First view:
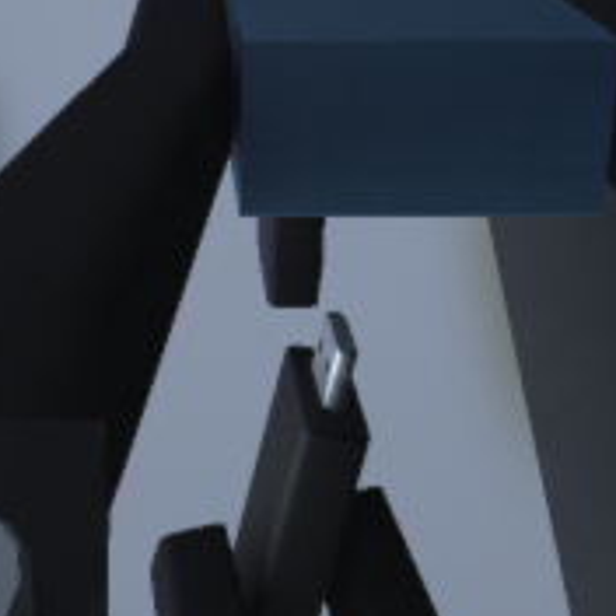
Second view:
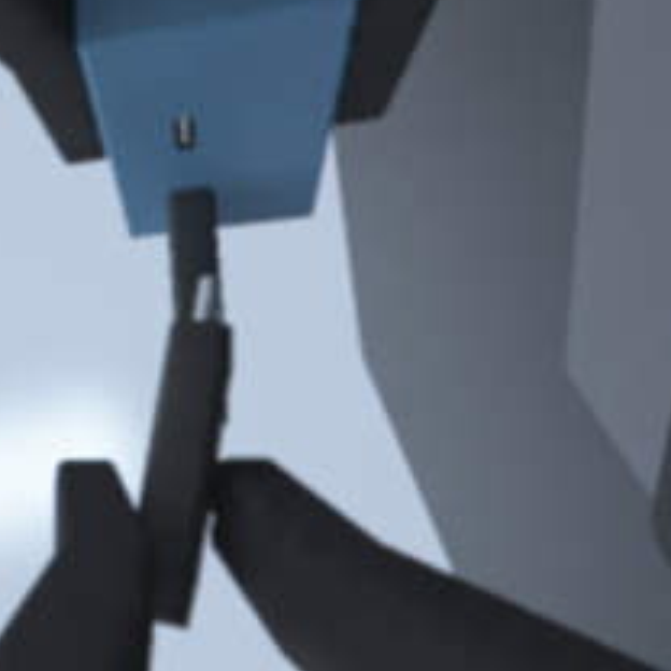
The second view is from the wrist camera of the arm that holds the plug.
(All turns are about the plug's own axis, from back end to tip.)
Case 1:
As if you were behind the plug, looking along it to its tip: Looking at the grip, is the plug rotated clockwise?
No
